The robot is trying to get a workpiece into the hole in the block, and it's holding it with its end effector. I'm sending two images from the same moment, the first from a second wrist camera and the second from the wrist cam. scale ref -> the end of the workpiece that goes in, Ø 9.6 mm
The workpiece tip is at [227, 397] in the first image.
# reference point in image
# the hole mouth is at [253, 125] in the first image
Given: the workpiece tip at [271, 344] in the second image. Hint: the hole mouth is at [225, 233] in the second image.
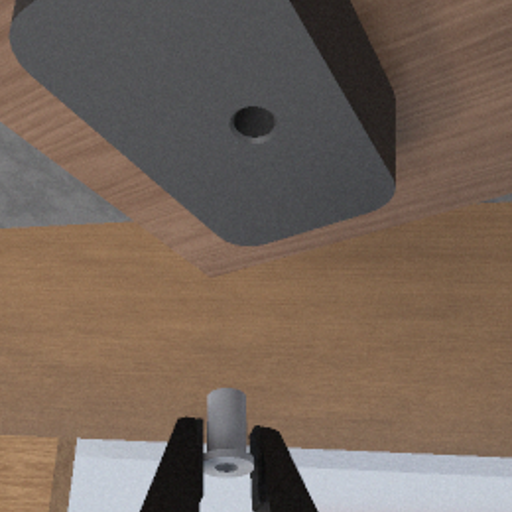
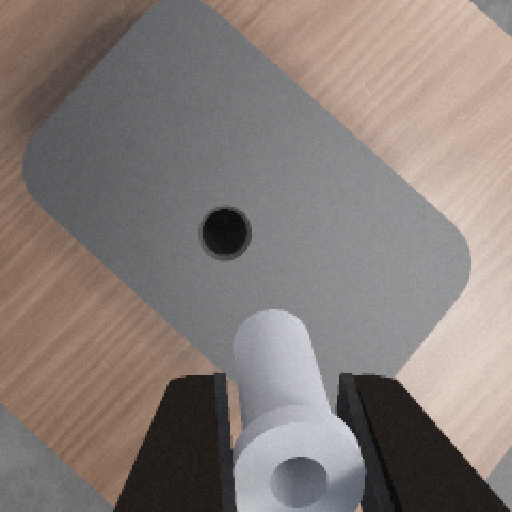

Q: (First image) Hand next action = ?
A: Swing the workpiece's tail end 3° left and 13° to the far side, pivoting on its leading end. Shift the workpiece 2.2 mm right and 7.2 mm to the near side. Then slide it straight in.
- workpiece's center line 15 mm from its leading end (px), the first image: [226, 453]
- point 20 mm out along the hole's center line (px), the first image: [249, 192]
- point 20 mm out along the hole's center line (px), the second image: [232, 261]
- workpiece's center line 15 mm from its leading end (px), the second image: [292, 448]
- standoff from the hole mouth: 73.0 mm
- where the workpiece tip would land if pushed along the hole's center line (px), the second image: [227, 201]
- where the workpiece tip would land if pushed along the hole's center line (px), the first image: [244, 144]
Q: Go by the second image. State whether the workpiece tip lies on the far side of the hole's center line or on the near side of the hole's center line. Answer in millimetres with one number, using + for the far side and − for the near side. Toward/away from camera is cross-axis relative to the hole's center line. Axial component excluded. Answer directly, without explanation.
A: -7.1
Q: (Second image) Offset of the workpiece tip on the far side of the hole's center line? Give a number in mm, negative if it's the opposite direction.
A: -7.1
